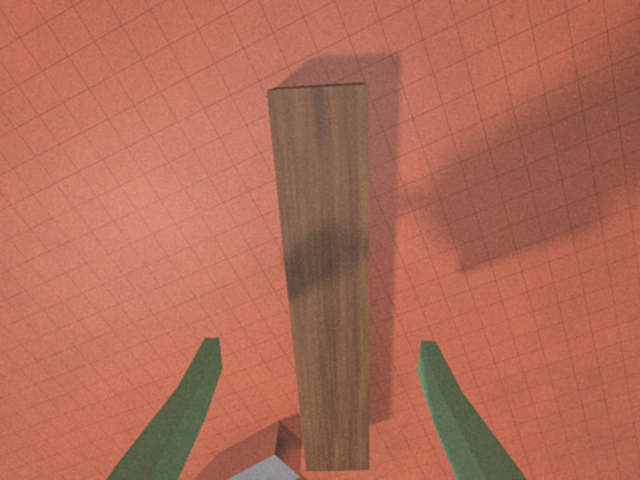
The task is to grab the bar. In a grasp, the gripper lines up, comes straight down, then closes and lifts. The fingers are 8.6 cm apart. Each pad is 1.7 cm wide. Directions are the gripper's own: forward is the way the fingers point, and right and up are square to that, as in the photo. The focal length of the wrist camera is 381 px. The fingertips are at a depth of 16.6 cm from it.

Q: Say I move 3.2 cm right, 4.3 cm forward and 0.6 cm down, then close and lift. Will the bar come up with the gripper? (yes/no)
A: no

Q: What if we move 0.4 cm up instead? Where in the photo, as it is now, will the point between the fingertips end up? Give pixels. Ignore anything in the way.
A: (320, 347)

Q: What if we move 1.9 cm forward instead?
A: (320, 327)

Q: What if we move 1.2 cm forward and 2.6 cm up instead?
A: (321, 289)

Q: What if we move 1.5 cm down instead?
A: (319, 380)

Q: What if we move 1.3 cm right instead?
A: (349, 355)
